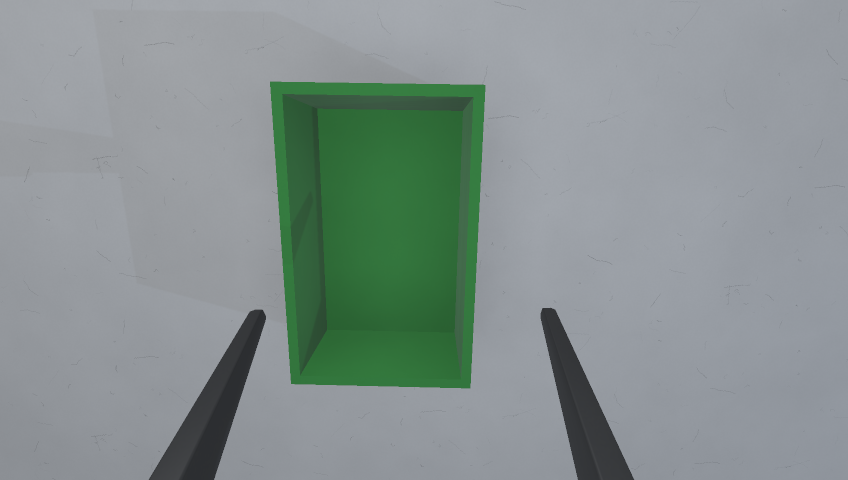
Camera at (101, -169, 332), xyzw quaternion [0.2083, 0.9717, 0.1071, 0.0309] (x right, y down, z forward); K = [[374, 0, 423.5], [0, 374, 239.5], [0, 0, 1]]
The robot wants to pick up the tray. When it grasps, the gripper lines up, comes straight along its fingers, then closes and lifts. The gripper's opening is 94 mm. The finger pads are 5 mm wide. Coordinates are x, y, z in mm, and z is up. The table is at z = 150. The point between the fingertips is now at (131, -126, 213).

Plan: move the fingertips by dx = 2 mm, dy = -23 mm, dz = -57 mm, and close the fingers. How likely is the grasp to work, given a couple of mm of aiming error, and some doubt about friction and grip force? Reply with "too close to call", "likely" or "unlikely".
likely

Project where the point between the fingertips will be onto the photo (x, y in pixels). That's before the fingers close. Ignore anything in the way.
(385, 223)

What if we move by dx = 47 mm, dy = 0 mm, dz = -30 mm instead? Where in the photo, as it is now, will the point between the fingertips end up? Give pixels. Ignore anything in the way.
(307, 325)

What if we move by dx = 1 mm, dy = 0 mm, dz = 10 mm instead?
(397, 326)
